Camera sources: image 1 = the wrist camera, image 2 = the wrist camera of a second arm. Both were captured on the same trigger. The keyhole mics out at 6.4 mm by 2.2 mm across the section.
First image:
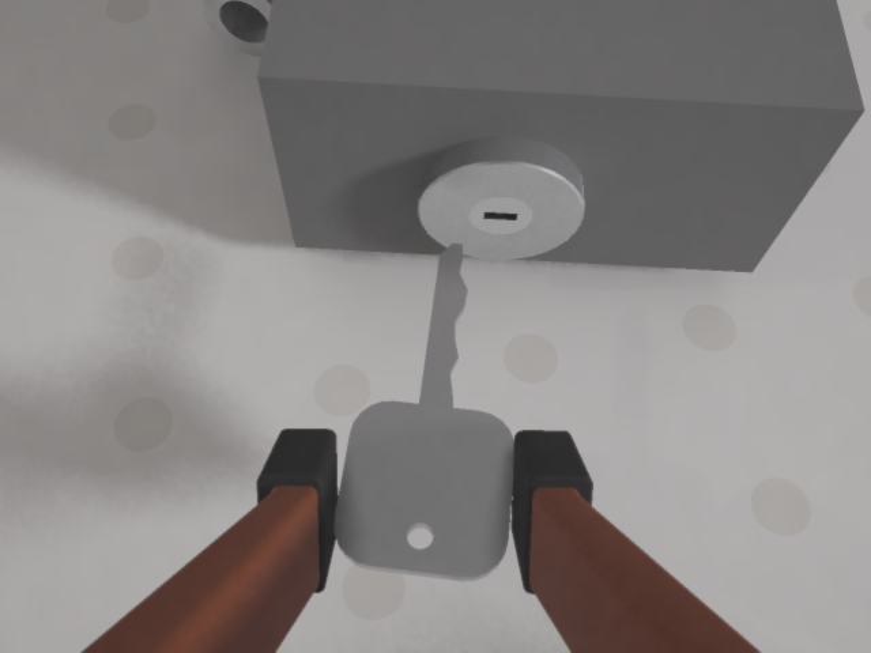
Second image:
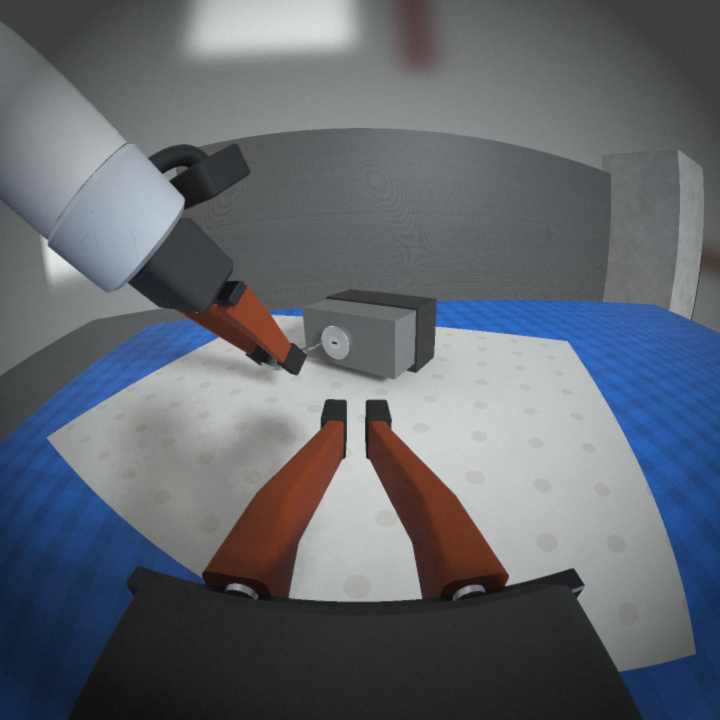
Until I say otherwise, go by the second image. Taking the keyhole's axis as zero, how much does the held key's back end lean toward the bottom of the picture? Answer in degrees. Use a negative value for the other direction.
-2

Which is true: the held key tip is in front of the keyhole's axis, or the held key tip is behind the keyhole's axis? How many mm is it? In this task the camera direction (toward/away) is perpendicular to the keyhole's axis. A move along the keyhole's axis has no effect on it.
behind, 6.2 mm

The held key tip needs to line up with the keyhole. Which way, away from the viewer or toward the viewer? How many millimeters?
toward, 6.2 mm

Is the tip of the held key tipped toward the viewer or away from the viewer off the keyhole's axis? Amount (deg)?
toward, 4 degrees
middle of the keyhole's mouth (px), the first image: [500, 216]
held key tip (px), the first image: [457, 246]
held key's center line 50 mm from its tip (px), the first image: [423, 511]
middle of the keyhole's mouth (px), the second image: [334, 343]
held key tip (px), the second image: [321, 342]
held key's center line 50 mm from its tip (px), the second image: [277, 362]
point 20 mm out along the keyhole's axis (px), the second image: [319, 350]
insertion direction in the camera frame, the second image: [0.57, -0.35, 0.75]
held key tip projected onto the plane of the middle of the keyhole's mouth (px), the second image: [327, 339]
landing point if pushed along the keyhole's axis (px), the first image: [459, 208]

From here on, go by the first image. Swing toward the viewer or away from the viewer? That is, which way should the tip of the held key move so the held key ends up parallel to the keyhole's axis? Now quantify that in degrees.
0 degrees
